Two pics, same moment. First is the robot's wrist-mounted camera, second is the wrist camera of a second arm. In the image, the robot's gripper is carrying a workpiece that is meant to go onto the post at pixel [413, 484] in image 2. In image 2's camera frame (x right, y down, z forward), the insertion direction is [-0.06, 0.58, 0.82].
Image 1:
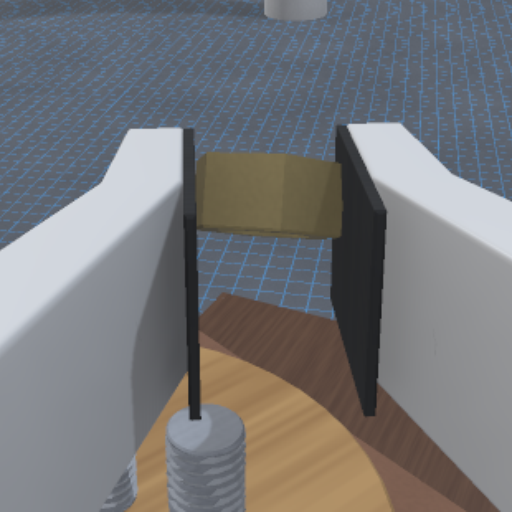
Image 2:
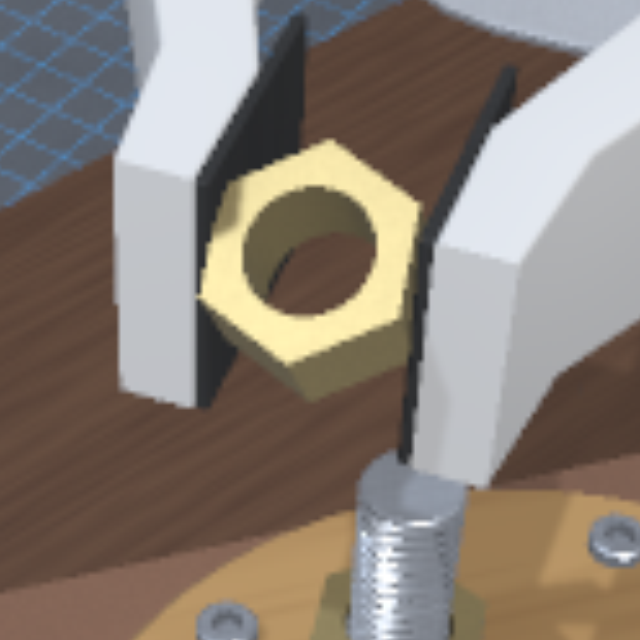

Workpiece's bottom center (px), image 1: (263,233)
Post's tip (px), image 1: (205,426)
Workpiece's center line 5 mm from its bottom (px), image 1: (266,191)
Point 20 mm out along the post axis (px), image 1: (202,281)
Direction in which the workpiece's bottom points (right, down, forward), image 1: [-0.07, 0.98, -0.16]
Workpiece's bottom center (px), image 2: (331,295)
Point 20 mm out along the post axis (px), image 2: (432,314)
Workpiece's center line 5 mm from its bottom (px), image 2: (318,270)
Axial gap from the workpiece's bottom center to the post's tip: 23.4 mm
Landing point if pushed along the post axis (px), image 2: (319,498)
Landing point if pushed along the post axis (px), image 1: (263,401)

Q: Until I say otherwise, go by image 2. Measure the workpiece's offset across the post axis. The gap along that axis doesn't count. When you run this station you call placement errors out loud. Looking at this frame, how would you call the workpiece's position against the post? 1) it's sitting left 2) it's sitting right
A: 1

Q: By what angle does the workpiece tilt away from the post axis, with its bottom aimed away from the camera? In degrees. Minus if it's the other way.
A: 27

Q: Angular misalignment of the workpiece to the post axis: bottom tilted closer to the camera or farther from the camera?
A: Farther

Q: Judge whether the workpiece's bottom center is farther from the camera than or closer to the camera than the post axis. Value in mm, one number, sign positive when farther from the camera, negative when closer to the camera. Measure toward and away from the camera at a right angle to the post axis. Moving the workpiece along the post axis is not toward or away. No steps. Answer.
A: -2.7

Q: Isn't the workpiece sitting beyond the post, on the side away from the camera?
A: No

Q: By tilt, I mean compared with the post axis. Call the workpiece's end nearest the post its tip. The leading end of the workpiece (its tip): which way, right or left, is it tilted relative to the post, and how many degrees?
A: Right, 12°
